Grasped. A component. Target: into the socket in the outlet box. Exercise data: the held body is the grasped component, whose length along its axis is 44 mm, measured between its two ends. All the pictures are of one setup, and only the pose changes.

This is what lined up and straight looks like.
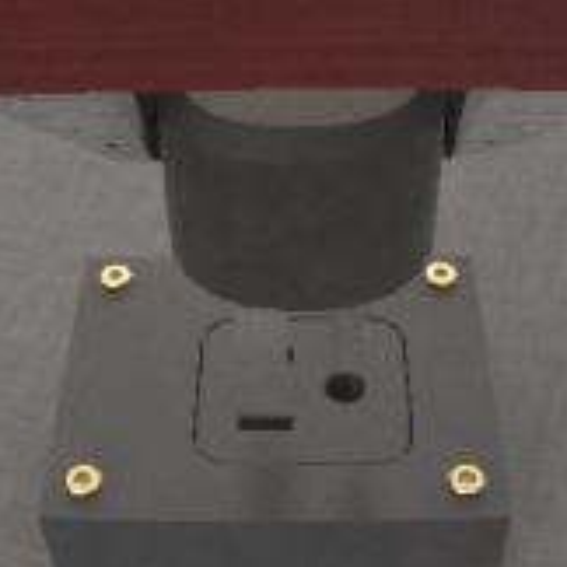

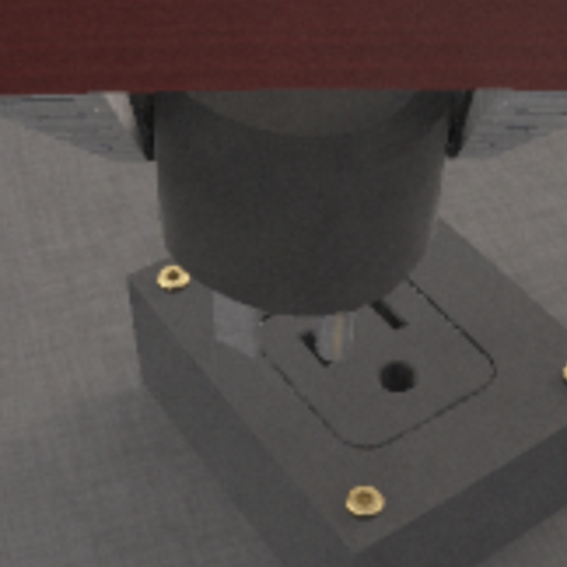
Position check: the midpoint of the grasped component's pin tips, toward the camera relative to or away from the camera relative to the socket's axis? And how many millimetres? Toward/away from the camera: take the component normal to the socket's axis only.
toward, 8.1 mm
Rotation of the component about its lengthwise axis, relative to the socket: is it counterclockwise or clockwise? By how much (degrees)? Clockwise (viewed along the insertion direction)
counterclockwise, 24°
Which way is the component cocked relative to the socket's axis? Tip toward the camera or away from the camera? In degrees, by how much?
away, 1°
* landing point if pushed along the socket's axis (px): [295, 389]

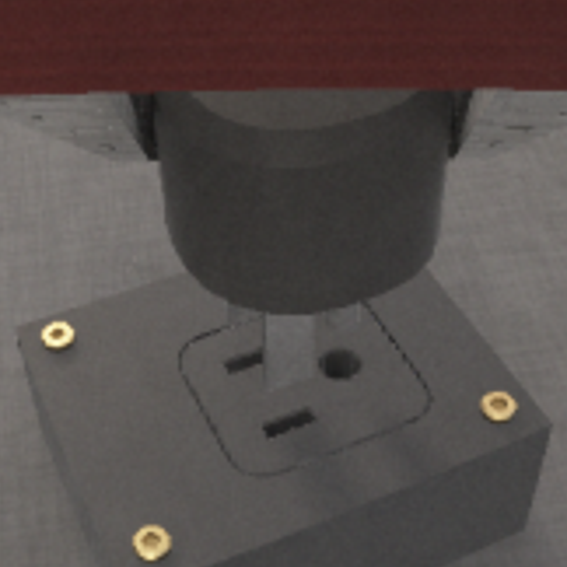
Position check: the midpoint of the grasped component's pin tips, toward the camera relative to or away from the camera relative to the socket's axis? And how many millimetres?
0.0 mm
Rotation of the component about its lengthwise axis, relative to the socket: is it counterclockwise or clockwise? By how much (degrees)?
0°
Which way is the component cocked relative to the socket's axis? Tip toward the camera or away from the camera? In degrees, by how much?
0°
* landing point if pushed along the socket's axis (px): [303, 377]
